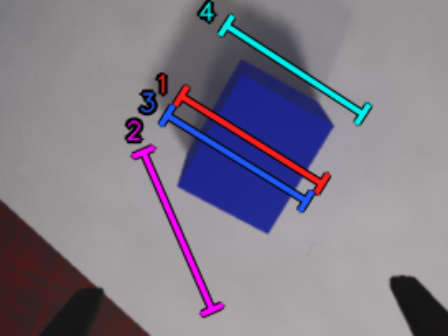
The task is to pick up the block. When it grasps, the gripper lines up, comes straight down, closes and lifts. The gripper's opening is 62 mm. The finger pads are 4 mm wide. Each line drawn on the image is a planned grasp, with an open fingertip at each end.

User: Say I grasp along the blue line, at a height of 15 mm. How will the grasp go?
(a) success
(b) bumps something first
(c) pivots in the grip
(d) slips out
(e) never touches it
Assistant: a
